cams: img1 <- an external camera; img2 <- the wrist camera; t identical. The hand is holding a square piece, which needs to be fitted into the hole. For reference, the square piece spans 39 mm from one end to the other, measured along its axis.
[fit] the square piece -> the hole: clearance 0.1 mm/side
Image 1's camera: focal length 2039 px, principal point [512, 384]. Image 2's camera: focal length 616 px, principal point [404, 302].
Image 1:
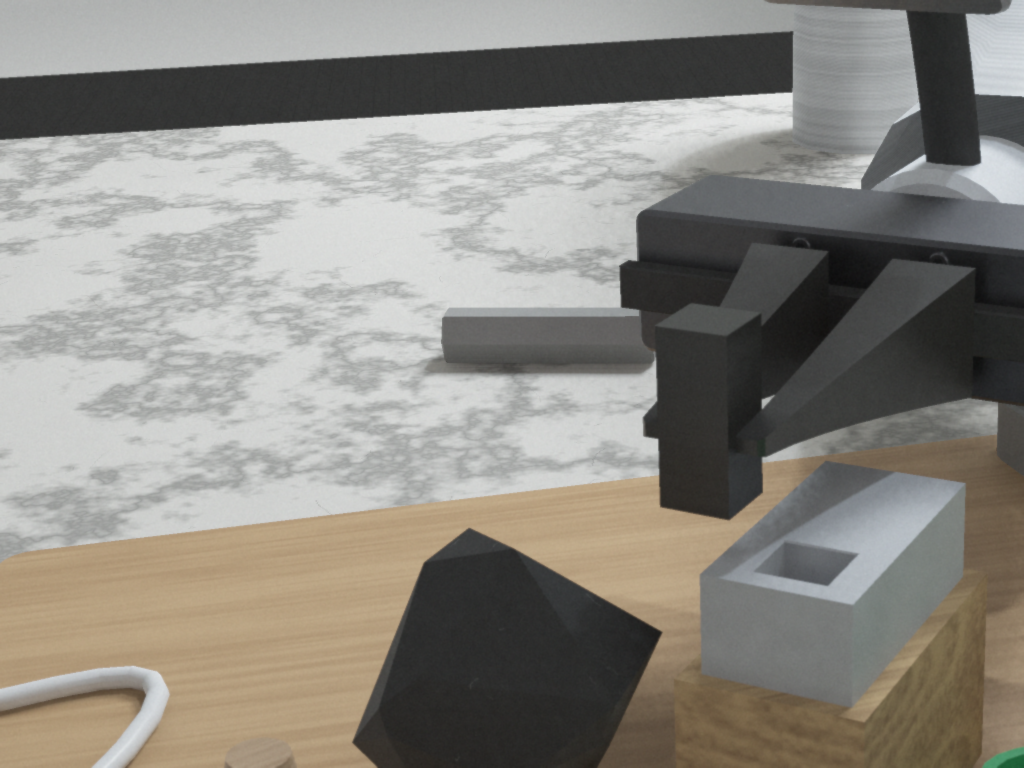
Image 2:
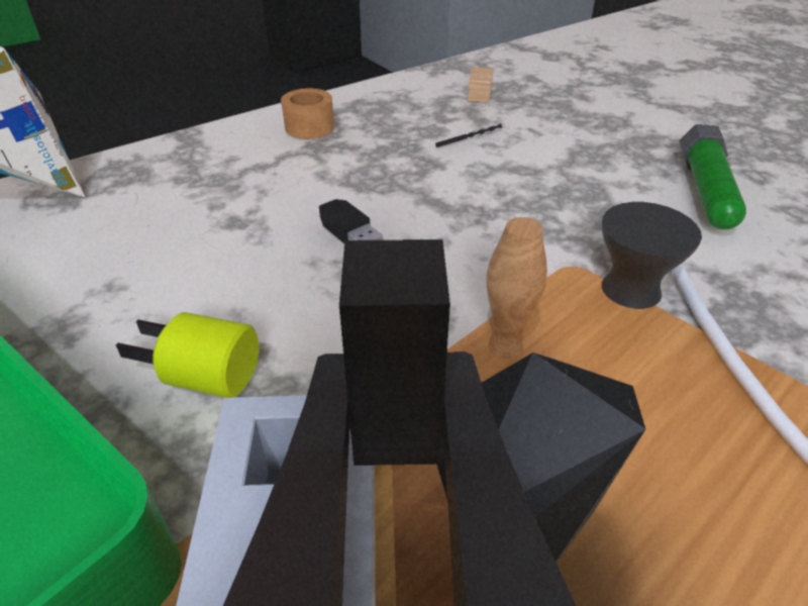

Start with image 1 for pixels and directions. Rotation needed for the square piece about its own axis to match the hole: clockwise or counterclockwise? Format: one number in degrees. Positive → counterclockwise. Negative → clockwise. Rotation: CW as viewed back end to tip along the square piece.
1.2
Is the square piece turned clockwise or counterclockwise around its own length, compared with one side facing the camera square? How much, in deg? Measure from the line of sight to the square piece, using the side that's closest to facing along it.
Clockwise, 26.9 deg
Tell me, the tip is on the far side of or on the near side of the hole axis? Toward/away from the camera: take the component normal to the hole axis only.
Far side
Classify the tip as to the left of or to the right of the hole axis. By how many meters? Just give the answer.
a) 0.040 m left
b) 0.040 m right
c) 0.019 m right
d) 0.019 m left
d
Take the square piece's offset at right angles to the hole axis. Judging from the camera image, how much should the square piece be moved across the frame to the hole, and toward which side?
19 mm toward the right
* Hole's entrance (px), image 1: [805, 562]
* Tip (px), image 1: [711, 500]
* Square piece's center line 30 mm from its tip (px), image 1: [709, 362]
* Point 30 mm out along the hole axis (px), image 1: [804, 422]
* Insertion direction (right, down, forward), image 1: [0.05, 0.94, 0.34]
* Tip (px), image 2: [396, 429]
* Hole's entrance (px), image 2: [289, 448]
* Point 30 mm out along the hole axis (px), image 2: [267, 344]
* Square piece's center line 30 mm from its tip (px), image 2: [394, 314]
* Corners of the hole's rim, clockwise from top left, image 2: [255, 418], [330, 415], [326, 481], [243, 484]
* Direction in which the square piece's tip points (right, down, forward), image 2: [0.00, 0.75, 0.66]
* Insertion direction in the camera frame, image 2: [0.00, 0.75, 0.66]
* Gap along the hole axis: 0.009 m
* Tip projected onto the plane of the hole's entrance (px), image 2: [396, 456]
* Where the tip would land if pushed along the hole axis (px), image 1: [712, 538]
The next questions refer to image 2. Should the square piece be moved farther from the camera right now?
Yes
